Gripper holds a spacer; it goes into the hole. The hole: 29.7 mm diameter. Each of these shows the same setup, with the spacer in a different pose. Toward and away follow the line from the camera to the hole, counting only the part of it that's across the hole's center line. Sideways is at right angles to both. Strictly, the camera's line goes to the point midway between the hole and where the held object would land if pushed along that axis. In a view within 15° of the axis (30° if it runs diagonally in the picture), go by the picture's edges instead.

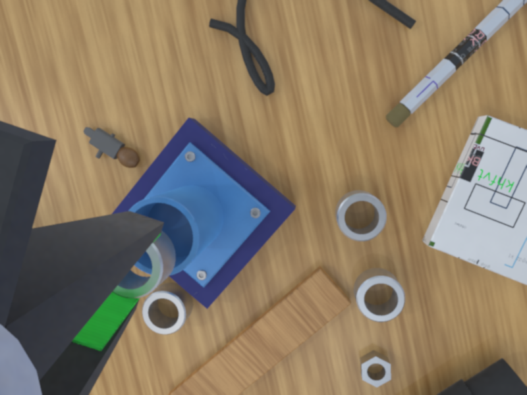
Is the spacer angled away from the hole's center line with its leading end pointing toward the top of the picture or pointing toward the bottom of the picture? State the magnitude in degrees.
0°

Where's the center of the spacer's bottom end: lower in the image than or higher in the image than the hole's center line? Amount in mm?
6.5 mm lower

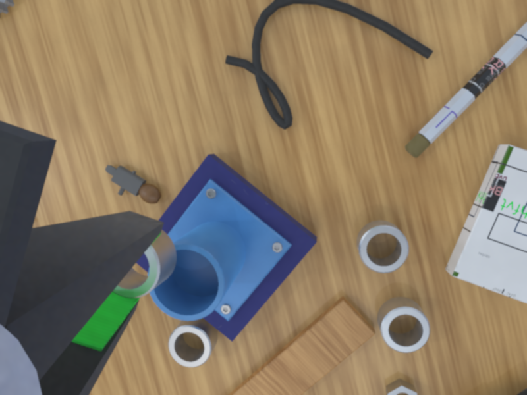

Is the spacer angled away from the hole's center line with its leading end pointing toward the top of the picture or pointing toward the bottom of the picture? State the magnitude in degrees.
1° up

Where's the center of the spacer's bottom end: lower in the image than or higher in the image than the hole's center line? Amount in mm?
14.3 mm higher

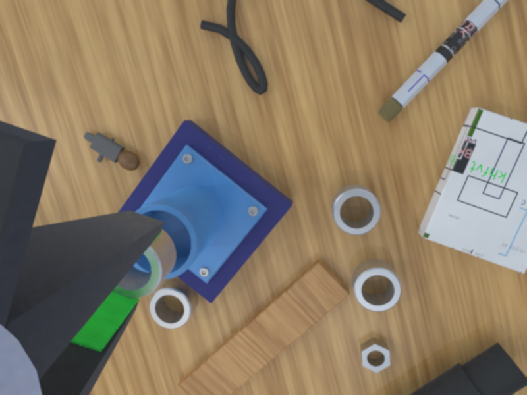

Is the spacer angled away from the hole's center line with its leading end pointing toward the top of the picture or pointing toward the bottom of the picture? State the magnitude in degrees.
5° up

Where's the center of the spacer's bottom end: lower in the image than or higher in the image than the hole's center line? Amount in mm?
0.0 mm

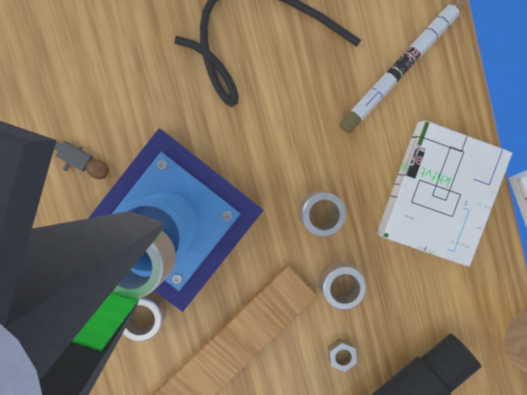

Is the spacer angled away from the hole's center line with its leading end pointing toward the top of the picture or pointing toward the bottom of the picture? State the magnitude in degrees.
3° up

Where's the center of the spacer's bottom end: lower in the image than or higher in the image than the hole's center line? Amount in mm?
4.6 mm lower

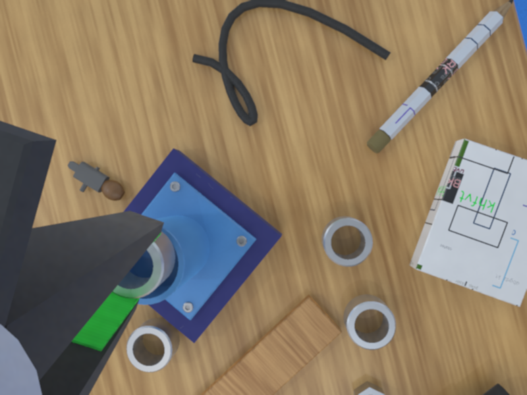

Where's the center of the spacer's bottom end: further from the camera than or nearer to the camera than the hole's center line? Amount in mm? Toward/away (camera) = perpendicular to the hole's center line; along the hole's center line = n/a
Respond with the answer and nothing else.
2.3 mm nearer

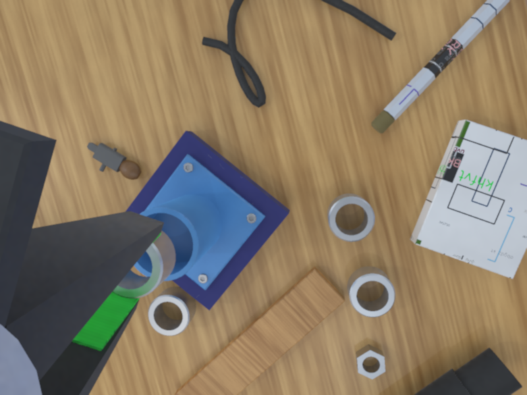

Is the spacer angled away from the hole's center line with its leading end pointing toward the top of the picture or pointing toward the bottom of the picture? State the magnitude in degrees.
0°

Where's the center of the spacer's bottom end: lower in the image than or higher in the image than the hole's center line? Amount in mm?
0.0 mm

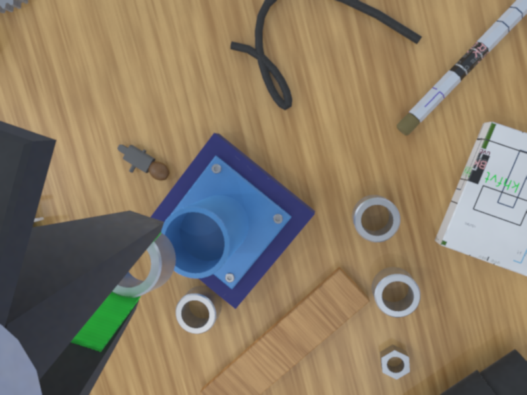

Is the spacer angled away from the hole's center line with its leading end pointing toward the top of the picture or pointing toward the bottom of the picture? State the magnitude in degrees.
8° down

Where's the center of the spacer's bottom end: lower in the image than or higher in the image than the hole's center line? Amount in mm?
1.2 mm lower
